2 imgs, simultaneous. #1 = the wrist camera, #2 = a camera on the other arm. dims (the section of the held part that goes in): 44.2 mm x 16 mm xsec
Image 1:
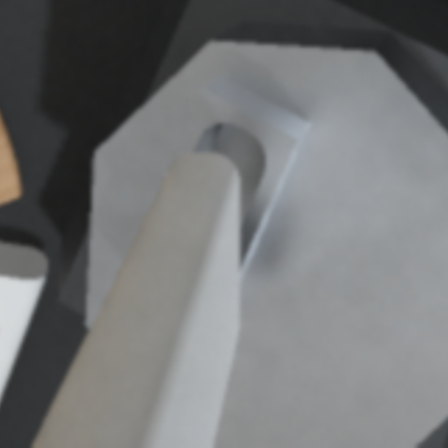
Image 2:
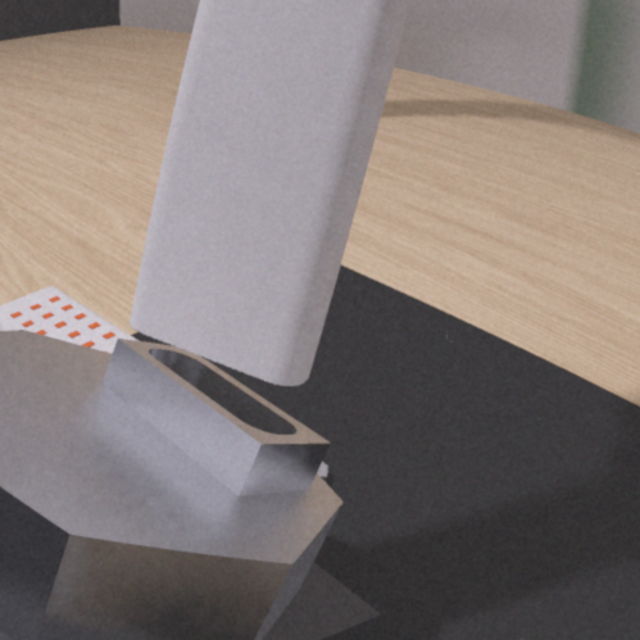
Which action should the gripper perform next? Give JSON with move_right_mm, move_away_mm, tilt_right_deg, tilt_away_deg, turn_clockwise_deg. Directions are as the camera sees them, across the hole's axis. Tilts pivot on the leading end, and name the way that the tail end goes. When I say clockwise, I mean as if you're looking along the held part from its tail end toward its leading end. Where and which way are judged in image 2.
{"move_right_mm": 3.9, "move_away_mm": 2.3, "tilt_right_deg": 8, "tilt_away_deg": 8, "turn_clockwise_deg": 24}
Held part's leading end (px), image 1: (203, 252)
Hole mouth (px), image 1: (203, 220)
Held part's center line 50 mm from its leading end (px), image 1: (146, 419)
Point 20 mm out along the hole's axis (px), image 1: (170, 259)
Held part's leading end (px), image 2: (216, 348)
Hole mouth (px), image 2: (219, 388)
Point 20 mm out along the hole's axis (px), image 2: (250, 311)
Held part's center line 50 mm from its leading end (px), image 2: (268, 134)
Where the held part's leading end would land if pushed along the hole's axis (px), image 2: (202, 384)
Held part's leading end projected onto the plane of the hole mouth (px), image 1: (216, 235)

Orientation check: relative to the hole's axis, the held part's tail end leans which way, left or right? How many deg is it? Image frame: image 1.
Right, 9 degrees

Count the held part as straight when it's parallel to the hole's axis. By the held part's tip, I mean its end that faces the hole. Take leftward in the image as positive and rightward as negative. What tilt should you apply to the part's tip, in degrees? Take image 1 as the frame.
-9°
